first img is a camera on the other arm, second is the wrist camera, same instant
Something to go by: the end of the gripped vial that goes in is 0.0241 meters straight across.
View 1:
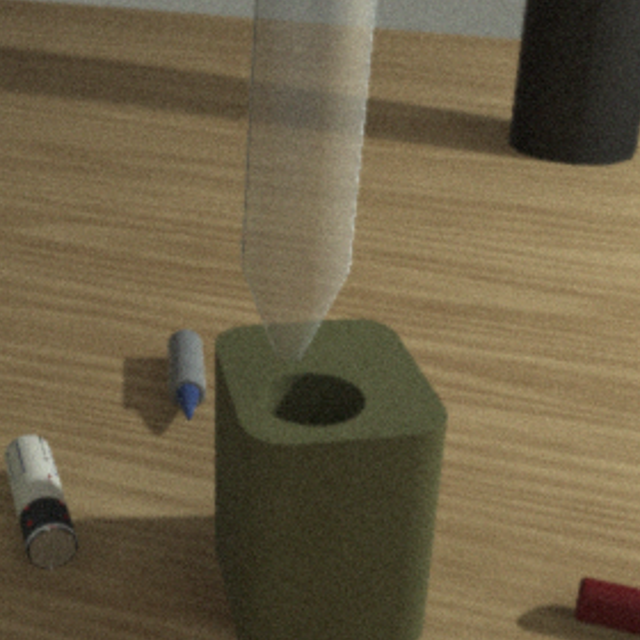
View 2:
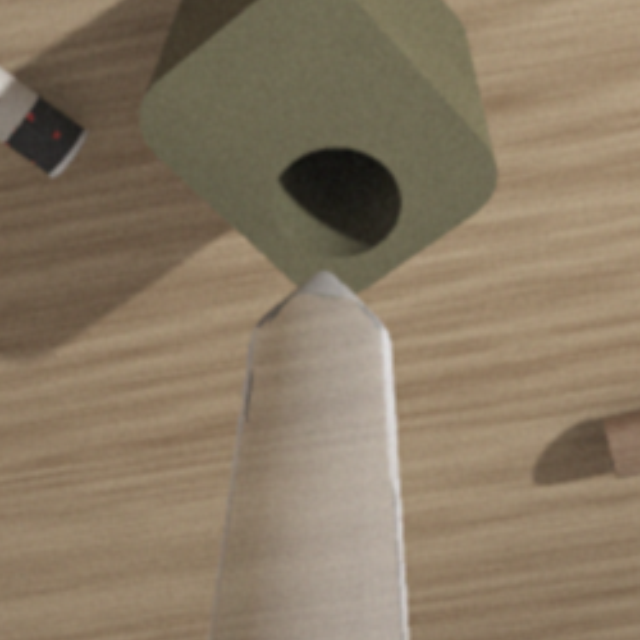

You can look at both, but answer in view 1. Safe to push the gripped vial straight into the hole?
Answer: No. Tilt the gripped vial's rear end 3° closer to the camera, pivoting on its tip. Shift the gripped vial 6.1 mm right and 6.6 mm farther from the camera. Then push it straight in.

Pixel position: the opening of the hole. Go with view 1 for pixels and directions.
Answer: [312, 398]

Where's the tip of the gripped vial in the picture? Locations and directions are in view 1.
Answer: [288, 355]

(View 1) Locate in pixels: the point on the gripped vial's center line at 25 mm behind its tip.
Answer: [296, 251]

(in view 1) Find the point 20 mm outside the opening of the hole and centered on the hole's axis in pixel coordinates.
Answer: [316, 323]

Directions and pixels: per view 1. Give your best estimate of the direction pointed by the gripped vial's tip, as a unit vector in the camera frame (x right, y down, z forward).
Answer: [-0.05, 0.91, 0.42]

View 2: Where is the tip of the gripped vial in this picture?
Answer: [322, 285]

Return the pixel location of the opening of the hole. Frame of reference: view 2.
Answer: [336, 203]

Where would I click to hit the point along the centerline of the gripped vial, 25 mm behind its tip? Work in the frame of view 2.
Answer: [319, 366]

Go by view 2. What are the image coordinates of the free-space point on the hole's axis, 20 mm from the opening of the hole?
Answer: [335, 262]

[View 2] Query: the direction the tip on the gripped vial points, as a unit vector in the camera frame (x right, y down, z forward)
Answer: [-0.03, -0.41, 0.91]

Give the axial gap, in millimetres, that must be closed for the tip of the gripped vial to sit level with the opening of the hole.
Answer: 14.8 mm

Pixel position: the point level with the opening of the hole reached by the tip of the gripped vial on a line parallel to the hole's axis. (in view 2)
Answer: [324, 240]

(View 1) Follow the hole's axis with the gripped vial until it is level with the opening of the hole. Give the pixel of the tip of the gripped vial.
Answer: [286, 411]
